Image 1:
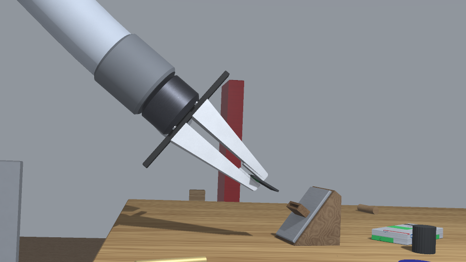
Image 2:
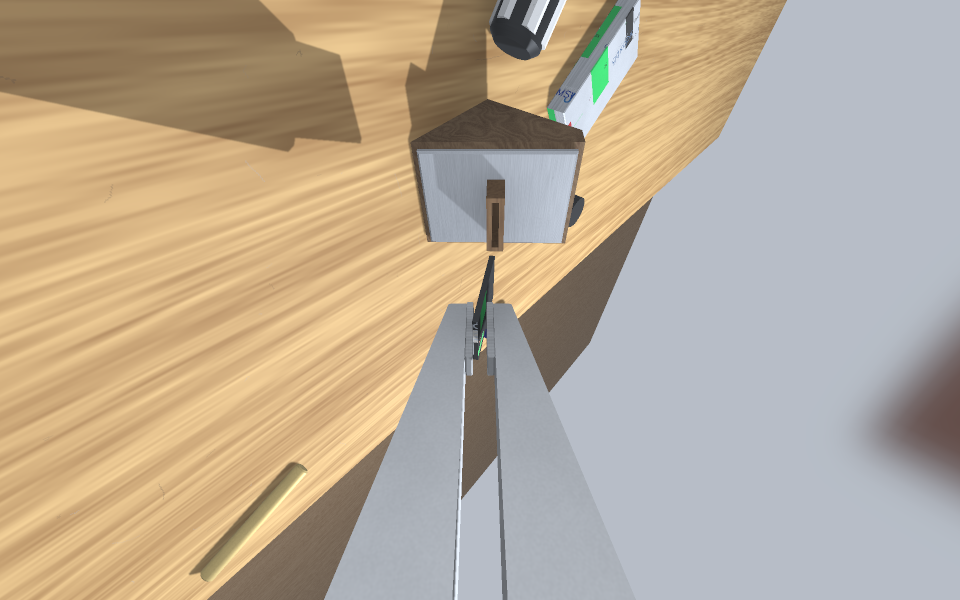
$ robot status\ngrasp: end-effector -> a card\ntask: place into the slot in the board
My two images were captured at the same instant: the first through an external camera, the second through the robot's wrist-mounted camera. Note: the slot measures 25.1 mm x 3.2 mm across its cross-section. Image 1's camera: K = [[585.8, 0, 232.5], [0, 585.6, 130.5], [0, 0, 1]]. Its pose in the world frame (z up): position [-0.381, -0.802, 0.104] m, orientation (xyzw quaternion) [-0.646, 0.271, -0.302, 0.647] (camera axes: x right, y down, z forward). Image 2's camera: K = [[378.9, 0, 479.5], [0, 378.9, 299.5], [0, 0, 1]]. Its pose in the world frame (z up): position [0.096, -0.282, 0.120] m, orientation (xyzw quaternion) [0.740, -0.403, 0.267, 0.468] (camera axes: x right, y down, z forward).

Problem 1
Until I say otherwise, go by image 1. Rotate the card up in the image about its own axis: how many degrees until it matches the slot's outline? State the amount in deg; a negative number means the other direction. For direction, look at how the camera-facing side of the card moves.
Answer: +1
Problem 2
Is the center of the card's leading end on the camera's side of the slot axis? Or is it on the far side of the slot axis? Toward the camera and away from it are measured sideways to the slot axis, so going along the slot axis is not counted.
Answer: camera's side
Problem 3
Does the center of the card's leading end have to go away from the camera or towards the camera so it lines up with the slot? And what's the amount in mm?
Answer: 3.0 mm away
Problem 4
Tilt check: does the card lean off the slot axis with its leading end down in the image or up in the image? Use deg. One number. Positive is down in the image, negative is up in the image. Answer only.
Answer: -9
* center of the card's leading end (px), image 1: (274, 190)
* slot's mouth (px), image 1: (293, 205)
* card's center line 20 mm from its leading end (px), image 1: (259, 180)
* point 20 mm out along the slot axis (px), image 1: (280, 193)
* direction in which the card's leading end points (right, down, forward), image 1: [0.83, 0.51, 0.24]
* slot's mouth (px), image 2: (495, 226)
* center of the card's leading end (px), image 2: (491, 277)
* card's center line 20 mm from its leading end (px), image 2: (482, 315)
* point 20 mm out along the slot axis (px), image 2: (494, 258)
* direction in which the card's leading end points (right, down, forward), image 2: [0.19, -0.75, 0.63]
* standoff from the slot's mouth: 28.0 mm
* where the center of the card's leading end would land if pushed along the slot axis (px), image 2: (492, 231)
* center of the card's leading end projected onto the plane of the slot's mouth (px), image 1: (293, 206)
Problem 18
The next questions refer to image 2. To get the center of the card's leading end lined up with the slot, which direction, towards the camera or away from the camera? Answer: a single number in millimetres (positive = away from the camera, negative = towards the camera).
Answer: -2.8
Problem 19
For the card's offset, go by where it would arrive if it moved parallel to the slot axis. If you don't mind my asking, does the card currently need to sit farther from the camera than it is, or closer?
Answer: closer
